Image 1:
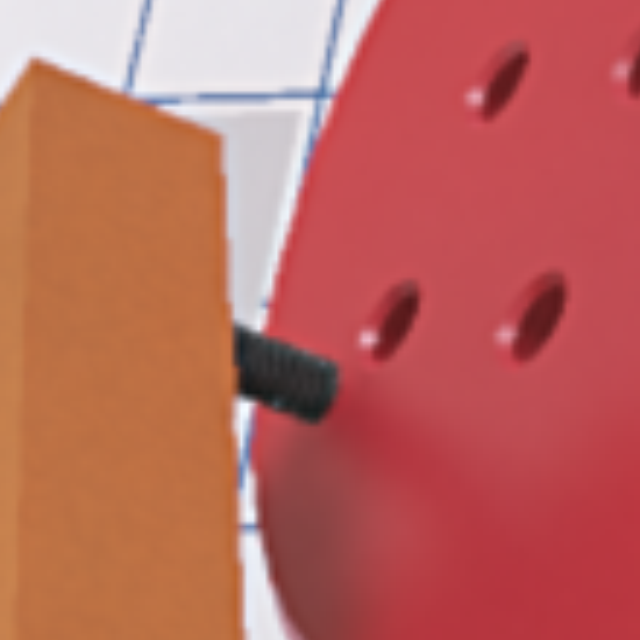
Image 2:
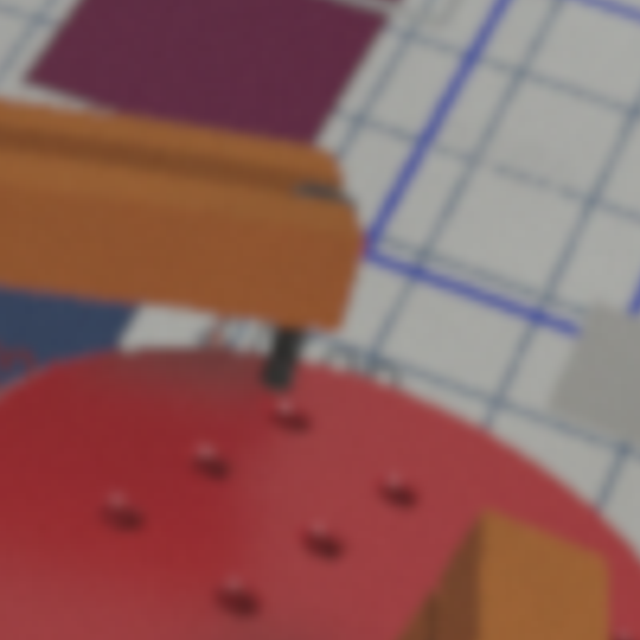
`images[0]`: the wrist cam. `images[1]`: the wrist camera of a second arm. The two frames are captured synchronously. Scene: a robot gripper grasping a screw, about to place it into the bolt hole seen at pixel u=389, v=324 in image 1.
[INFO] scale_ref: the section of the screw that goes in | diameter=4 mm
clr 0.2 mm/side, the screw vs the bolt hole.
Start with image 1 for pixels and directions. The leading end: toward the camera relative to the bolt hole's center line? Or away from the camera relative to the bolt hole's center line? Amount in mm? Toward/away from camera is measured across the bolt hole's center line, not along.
away, 2 mm

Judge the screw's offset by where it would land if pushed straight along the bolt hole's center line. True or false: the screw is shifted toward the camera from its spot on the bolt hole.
False

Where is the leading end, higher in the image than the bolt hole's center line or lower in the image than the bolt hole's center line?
lower

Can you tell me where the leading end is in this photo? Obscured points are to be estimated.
(324, 393)

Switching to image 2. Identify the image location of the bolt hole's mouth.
(289, 417)

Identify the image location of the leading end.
(275, 385)

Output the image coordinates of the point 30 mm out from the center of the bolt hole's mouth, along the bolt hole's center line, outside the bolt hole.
(381, 186)

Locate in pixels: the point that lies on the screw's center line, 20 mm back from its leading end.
(317, 224)

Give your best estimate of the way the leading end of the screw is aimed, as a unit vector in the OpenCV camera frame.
[-0.28, 0.79, 0.54]

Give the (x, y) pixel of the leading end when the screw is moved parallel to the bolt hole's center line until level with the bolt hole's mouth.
(274, 388)

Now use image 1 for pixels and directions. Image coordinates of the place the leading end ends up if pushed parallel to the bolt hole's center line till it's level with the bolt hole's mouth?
(329, 396)

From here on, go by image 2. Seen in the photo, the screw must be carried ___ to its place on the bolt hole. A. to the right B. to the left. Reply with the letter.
A
